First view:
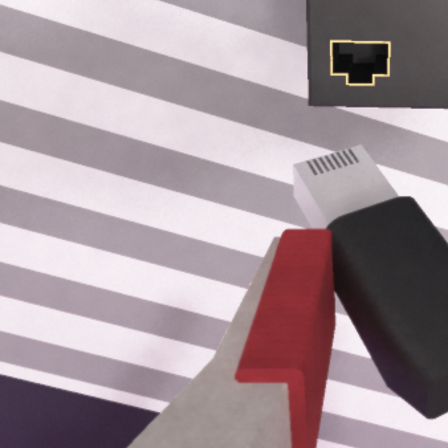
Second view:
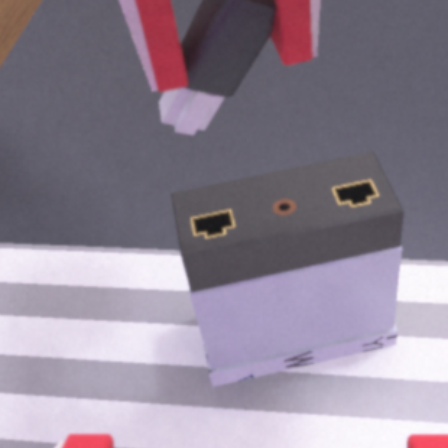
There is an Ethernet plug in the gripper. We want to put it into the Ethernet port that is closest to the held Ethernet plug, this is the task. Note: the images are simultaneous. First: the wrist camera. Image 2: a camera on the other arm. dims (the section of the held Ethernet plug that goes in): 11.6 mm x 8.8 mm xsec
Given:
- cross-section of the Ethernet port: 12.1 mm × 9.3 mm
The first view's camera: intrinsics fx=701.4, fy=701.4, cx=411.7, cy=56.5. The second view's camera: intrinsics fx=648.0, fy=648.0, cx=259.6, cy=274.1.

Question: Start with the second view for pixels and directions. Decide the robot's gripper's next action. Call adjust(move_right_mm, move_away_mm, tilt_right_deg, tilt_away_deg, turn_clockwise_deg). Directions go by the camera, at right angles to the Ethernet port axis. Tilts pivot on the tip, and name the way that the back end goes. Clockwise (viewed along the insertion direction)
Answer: adjust(2.2, 5.0, -29, 17, 1)
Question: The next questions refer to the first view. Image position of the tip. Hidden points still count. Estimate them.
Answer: [327, 169]
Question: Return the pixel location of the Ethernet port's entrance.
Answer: [360, 58]
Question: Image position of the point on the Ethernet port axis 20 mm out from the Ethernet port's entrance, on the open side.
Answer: [352, 89]
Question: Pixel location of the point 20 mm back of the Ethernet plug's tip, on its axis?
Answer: [384, 256]
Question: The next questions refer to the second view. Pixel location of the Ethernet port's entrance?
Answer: [212, 222]
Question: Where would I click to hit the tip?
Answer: [181, 117]
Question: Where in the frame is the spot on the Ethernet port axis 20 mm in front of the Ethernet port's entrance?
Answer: [202, 173]
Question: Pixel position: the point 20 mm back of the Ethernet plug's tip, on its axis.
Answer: [212, 61]
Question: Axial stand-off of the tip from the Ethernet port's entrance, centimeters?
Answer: 4.39 cm
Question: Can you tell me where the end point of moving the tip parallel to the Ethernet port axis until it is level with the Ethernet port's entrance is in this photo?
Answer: [208, 235]
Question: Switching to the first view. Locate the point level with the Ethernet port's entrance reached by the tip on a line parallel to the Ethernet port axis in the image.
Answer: [350, 80]
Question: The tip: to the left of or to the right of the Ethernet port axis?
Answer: Left
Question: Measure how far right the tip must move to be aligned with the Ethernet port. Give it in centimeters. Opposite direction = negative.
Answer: 0.09
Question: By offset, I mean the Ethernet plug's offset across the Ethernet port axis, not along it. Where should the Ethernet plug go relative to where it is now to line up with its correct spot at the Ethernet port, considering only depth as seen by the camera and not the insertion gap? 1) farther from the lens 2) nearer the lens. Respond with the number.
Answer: 2
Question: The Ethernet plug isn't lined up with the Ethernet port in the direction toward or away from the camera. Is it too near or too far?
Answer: Too far
